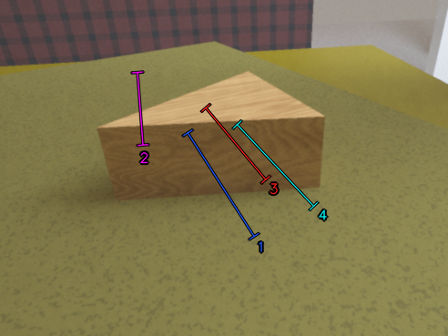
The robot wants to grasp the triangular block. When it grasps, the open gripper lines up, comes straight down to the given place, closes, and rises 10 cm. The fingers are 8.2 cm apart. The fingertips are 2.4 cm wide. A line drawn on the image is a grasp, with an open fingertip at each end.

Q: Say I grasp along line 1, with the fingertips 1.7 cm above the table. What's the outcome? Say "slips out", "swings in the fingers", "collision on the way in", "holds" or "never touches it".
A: collision on the way in
